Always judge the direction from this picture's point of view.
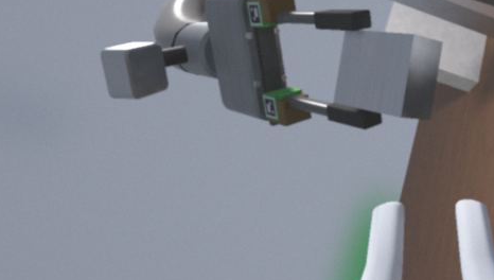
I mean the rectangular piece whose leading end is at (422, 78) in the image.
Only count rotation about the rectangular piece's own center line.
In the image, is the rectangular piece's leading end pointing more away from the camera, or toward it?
Toward

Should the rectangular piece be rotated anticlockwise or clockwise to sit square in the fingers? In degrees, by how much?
Anticlockwise, 20°

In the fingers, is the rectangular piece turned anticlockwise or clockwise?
Clockwise
